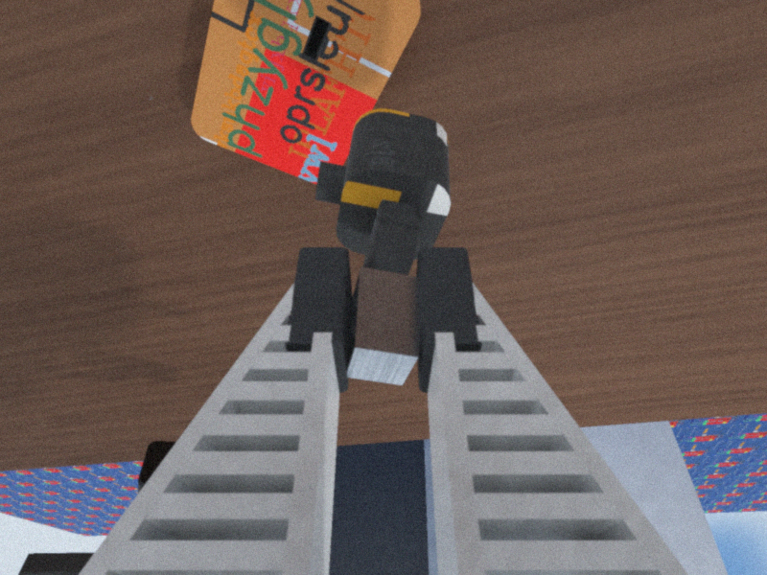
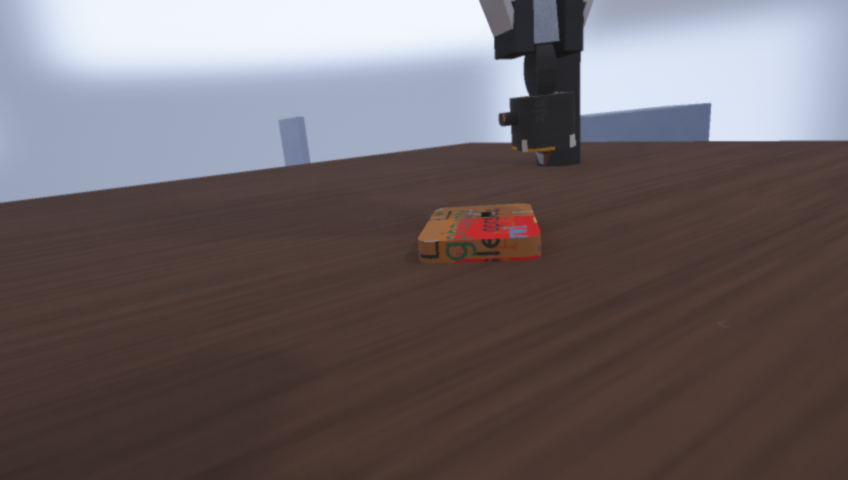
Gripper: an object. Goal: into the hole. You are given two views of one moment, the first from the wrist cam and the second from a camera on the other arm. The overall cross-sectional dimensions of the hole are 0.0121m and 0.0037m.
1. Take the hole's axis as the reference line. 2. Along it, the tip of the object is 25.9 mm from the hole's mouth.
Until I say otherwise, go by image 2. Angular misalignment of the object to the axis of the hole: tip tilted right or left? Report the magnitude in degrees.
right, 1 degree
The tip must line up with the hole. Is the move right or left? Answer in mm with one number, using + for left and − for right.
31
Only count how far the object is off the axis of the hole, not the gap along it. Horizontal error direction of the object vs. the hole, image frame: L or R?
R
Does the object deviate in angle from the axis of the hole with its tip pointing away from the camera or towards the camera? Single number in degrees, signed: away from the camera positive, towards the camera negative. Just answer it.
3
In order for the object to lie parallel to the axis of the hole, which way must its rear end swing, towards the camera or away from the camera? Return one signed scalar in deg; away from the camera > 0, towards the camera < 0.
3
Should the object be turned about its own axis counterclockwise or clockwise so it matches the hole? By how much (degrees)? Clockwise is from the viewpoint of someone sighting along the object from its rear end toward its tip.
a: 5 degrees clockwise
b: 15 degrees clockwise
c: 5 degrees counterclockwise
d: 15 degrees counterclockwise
b
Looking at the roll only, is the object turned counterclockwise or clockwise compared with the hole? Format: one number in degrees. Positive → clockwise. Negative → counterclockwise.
-15
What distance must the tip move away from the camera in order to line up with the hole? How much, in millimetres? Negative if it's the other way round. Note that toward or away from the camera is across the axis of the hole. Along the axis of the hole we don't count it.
4
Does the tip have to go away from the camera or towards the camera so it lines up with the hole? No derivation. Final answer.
away
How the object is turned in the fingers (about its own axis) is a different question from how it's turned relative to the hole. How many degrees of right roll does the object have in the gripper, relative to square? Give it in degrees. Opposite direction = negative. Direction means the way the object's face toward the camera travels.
-12
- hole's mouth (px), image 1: [316, 40]
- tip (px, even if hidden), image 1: [396, 141]
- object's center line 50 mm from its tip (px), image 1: [387, 268]
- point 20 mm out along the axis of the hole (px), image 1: [308, 71]
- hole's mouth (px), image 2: [485, 214]
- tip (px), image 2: [543, 163]
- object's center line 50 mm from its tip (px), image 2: [539, 60]
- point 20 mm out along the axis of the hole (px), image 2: [483, 177]
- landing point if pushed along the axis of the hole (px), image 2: [544, 213]
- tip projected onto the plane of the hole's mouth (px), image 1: [396, 97]
